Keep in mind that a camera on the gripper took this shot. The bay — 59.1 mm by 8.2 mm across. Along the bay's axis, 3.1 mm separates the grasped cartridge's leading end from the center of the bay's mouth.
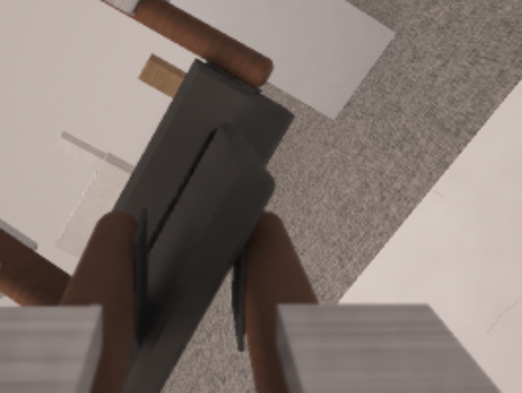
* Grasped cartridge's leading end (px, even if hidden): [186, 209]
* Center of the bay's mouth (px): [180, 216]
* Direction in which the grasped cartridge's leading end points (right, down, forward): [-0.05, -0.11, 0.99]
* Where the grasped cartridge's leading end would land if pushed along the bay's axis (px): [186, 206]
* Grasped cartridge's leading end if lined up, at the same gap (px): [180, 220]

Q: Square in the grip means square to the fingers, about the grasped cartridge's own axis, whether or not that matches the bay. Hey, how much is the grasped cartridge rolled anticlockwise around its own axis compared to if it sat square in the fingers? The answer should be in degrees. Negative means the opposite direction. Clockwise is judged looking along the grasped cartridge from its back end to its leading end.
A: -28

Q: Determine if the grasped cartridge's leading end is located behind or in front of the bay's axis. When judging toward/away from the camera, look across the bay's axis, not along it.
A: In front

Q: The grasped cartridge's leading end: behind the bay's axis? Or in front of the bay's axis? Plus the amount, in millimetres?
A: In front, 3.2 mm

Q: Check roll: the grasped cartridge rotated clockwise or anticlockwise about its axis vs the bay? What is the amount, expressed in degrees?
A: 0°

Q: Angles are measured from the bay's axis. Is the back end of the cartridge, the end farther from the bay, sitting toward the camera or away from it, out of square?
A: Toward the camera
